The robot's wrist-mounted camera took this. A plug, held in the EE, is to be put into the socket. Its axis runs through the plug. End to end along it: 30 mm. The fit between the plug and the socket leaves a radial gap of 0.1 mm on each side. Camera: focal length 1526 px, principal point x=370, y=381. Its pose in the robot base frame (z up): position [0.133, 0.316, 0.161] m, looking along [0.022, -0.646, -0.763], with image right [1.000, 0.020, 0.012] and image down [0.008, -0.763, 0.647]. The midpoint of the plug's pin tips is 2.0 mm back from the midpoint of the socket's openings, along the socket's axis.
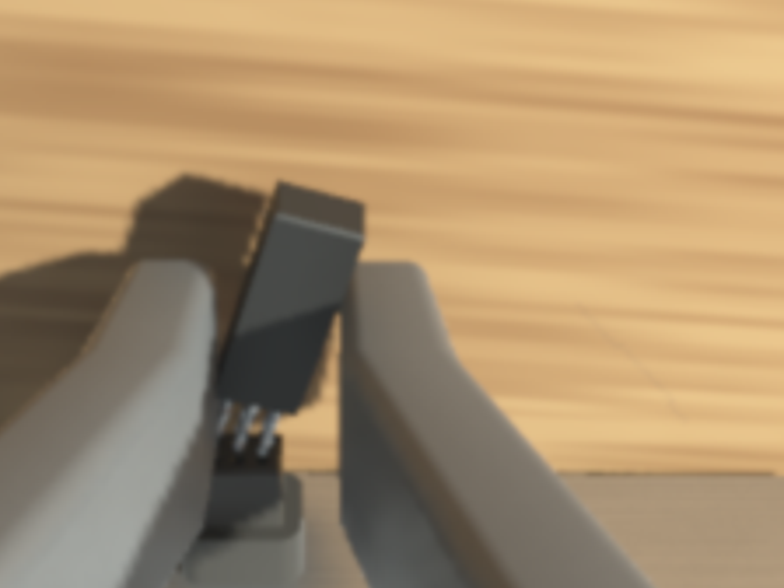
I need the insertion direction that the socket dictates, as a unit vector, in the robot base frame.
[0.00, -1.00, 0.00]
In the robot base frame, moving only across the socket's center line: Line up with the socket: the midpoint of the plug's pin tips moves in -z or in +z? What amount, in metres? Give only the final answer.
0.0001 m -z
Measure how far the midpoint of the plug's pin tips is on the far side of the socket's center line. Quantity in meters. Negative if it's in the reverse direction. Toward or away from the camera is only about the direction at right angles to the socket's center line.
-0.0001
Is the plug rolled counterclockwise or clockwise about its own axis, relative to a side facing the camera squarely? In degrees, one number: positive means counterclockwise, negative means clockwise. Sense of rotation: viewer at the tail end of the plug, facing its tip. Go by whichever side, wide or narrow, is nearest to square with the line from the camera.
10
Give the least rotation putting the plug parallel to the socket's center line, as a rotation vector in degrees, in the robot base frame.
[0, 0, 17]
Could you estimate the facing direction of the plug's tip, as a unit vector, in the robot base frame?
[-0.29, -0.96, 0.00]
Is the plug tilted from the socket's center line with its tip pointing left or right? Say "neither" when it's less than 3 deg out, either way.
left
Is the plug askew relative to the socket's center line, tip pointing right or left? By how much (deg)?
17 deg left
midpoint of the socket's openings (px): x=239, y=451
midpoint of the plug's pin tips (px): x=239, y=437
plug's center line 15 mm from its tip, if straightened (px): x=233, y=324
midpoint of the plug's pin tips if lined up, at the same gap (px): x=238, y=437
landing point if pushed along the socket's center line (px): x=239, y=452
